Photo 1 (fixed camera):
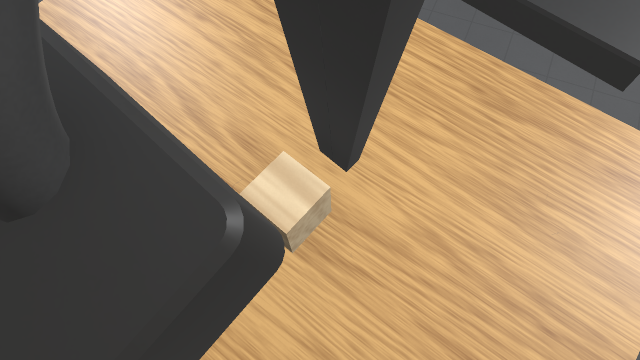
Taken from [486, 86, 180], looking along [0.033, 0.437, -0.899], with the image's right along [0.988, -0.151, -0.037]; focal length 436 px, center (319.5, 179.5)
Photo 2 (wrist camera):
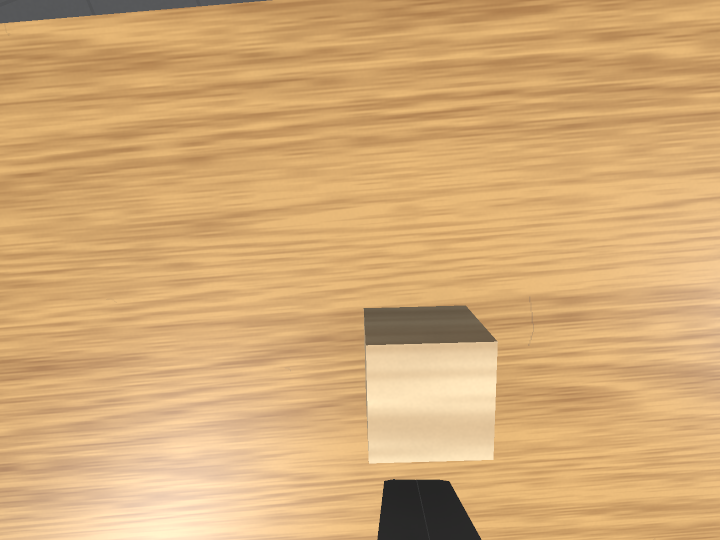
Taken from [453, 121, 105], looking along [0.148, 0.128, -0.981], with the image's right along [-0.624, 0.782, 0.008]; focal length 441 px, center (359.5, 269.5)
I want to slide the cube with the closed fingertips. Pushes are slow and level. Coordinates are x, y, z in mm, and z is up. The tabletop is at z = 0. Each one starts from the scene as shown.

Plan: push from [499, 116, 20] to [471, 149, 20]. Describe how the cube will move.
It slides, and turns clockwise by about 40° (seen from above).

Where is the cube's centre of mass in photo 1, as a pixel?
[288, 203]

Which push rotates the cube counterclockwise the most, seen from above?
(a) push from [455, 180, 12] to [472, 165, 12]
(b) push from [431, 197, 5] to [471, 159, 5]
(b)

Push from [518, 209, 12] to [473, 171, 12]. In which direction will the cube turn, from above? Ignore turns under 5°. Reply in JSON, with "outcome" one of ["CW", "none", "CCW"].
{"outcome": "CCW"}

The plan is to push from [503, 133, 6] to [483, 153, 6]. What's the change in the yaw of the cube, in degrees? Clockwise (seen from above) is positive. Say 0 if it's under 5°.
0

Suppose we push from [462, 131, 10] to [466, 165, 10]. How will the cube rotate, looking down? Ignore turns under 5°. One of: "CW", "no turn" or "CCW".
CW

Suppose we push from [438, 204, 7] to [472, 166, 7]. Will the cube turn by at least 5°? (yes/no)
no

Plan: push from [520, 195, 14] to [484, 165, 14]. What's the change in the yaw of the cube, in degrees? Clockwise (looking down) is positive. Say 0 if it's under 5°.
0

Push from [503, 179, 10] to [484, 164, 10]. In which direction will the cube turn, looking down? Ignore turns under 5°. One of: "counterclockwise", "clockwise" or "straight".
straight

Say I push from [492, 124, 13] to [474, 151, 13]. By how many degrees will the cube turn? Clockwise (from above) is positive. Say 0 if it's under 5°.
28

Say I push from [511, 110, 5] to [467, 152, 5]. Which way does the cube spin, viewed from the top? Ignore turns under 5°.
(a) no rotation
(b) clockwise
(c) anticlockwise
b

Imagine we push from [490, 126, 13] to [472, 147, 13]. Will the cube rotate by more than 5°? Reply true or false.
true
